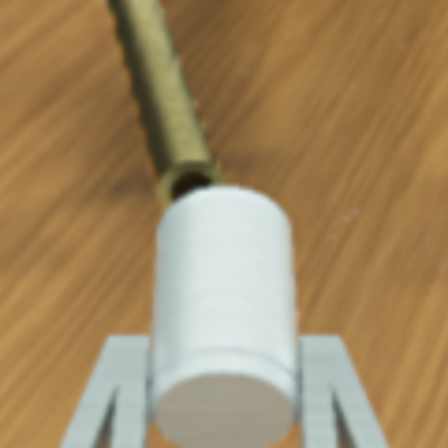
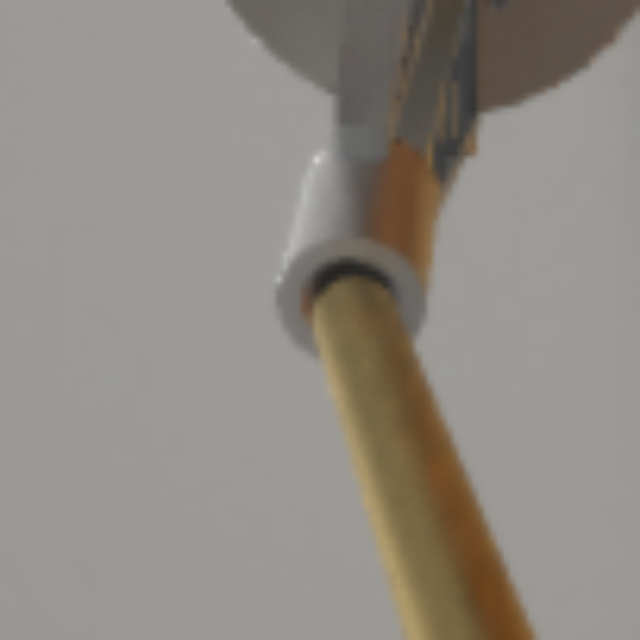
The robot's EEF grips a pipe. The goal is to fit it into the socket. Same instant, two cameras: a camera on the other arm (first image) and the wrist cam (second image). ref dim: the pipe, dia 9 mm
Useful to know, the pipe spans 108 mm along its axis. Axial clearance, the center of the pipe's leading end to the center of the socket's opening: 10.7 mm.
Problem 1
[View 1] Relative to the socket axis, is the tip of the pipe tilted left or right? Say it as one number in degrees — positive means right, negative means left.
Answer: +10

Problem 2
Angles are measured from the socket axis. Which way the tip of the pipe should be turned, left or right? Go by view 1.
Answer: It should be turned to the left.

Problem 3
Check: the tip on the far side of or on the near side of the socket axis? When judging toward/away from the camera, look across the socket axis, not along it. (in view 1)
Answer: Far side

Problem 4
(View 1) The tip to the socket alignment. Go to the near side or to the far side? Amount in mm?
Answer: 1.7 mm to the near side

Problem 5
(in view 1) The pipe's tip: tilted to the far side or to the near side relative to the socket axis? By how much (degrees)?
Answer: 12 degrees to the near side

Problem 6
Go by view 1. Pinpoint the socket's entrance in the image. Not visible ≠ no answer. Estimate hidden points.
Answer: [224, 238]

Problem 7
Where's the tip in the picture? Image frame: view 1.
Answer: [192, 191]

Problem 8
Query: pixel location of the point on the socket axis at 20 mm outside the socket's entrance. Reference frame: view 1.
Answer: [224, 136]

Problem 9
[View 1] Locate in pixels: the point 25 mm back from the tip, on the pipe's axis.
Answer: [166, 110]

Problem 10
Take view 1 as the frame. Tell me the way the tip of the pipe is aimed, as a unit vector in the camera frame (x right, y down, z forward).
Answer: [0.17, 0.29, -0.94]

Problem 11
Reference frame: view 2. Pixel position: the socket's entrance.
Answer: [351, 303]

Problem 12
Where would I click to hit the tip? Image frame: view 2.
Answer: [355, 318]

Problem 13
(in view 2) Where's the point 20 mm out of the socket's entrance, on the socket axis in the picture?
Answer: [332, 398]

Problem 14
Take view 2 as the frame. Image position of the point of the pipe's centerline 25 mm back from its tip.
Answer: [385, 405]

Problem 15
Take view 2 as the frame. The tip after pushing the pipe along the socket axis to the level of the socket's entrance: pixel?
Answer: [364, 270]

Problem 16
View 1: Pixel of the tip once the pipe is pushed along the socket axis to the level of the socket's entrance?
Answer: [190, 248]

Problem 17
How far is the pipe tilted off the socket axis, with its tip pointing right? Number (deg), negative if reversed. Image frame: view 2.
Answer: -10

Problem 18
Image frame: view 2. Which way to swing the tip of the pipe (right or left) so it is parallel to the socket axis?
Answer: Right
